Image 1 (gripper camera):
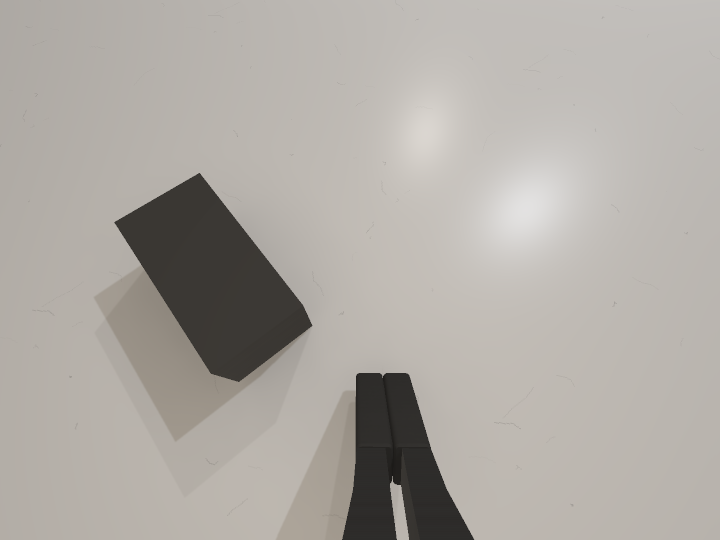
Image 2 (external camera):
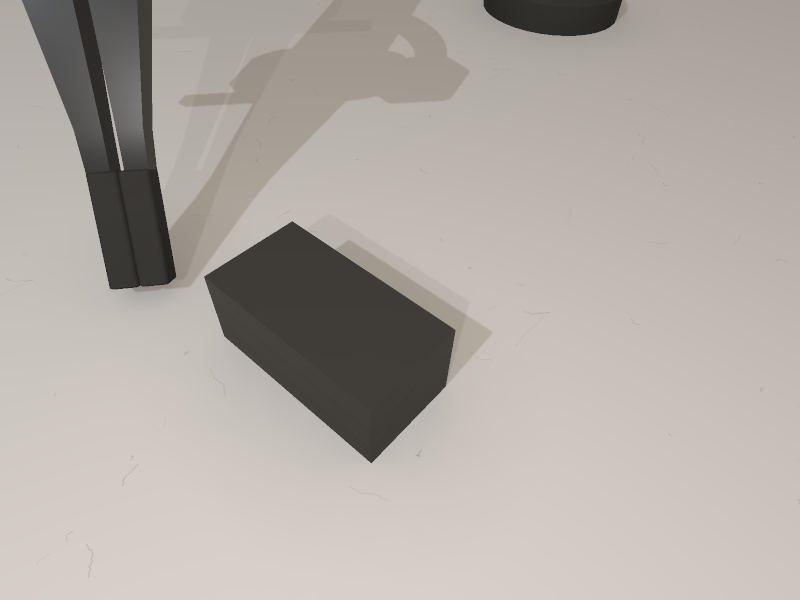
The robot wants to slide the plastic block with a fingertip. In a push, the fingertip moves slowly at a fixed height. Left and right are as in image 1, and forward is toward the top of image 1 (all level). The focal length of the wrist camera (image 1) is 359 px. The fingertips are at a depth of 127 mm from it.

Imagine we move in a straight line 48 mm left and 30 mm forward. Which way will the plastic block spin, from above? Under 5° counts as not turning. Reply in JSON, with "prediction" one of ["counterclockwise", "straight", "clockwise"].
{"prediction": "straight"}

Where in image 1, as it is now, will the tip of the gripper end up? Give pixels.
(255, 305)

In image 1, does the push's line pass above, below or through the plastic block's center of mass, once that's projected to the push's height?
Through it

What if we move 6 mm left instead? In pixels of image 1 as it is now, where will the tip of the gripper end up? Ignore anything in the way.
(365, 388)

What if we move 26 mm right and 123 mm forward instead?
(430, 121)

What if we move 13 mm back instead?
(383, 428)

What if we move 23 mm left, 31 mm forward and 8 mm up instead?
(320, 297)

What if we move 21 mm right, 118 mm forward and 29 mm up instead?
(431, 77)
